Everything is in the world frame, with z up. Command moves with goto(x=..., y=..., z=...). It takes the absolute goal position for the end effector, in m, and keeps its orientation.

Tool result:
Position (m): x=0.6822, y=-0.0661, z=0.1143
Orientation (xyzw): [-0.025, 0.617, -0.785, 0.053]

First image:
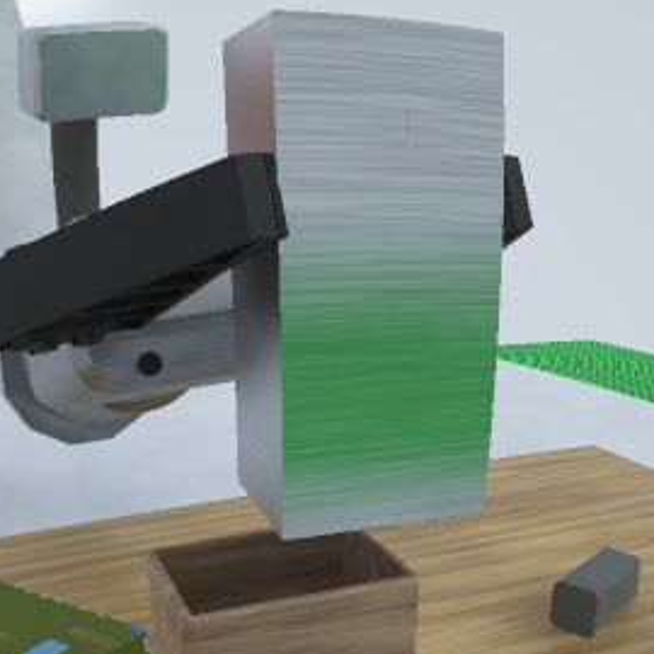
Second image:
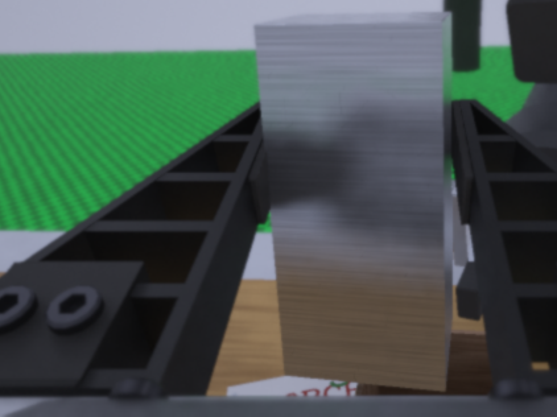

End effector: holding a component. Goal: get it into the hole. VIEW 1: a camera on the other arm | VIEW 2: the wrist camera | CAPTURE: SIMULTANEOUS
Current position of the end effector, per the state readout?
x=0.6822, y=-0.0661, z=0.1143
